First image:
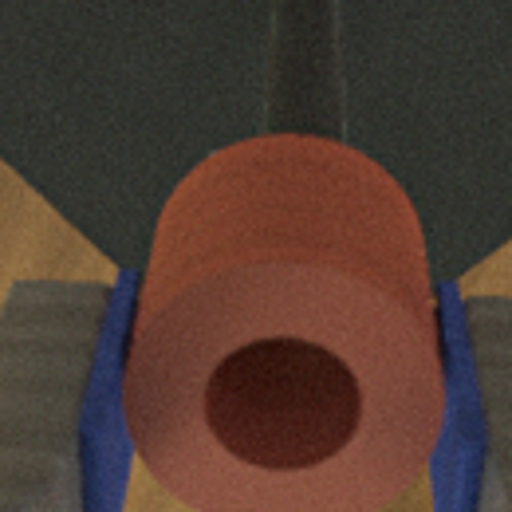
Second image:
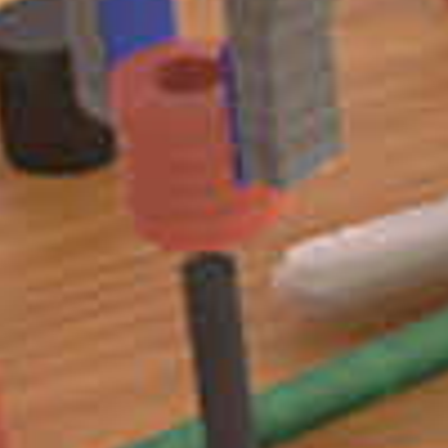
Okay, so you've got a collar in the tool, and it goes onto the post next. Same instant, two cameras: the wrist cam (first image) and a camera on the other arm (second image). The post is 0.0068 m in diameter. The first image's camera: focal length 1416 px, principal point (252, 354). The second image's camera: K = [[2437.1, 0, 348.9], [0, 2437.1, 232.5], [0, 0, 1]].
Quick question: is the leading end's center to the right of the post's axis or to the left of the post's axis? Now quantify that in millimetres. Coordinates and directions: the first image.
Left, 0.9 mm
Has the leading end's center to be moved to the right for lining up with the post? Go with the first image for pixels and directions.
Yes
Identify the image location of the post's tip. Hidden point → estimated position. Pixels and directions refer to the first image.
(302, 209)
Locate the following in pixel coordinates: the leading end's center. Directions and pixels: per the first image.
(288, 259)
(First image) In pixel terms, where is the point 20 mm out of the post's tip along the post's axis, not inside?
(299, 351)
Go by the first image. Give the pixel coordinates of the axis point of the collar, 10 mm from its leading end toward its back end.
(285, 333)
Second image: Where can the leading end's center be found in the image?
(206, 212)
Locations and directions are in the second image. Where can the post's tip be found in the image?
(207, 266)
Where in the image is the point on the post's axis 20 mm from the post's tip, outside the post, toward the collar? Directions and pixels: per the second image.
(189, 118)
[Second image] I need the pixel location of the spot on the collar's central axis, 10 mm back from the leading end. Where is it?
(197, 137)
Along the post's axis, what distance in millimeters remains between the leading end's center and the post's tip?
7.7 mm
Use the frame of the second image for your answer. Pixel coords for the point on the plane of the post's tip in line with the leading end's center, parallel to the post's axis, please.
(213, 268)
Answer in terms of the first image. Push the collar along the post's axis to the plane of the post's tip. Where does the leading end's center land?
(290, 210)
